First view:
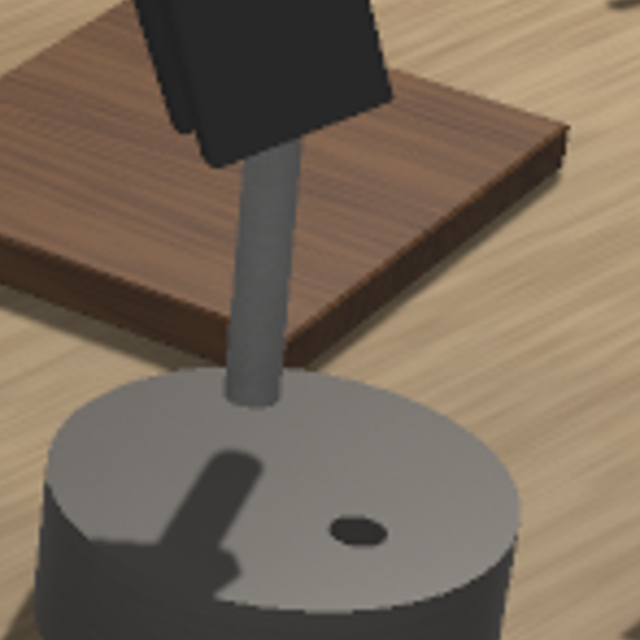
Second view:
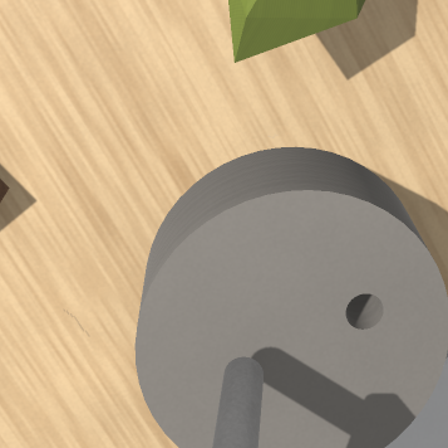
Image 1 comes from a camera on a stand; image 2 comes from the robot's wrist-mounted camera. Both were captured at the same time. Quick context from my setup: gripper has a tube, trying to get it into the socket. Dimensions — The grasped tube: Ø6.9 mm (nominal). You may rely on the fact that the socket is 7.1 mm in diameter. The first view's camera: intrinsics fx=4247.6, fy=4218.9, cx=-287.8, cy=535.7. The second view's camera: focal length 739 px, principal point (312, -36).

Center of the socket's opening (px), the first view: (357, 531)
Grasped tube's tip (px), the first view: (251, 397)
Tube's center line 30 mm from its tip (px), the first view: (271, 169)
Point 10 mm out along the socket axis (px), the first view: (368, 461)
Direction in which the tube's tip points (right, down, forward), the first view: [-0.03, 0.91, 0.42]
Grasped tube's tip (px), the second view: (243, 375)
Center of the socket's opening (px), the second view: (364, 311)
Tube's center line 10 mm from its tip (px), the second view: (238, 418)
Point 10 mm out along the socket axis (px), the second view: (376, 346)
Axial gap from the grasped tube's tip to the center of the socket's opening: 6.6 mm
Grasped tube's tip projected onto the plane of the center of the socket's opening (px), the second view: (242, 350)
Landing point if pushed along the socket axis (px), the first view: (245, 442)

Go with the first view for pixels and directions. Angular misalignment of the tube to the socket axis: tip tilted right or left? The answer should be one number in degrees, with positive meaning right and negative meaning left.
2

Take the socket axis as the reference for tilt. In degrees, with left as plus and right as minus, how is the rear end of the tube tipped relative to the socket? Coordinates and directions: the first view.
+2°

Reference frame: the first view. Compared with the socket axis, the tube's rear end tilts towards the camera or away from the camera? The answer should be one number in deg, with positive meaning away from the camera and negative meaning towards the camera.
7

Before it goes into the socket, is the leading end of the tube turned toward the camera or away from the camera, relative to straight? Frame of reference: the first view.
toward

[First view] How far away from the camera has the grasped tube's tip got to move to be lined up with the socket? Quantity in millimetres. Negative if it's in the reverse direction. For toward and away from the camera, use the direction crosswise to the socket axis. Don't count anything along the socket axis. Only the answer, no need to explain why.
-17.8

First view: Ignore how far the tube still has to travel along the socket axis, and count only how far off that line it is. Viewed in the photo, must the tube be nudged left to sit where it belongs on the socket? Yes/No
No

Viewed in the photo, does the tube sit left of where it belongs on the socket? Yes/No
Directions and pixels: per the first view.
Yes

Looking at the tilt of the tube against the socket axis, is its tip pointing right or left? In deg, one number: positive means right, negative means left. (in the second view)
7

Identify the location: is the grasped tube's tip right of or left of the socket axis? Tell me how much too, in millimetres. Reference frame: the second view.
Left, 23.2 mm
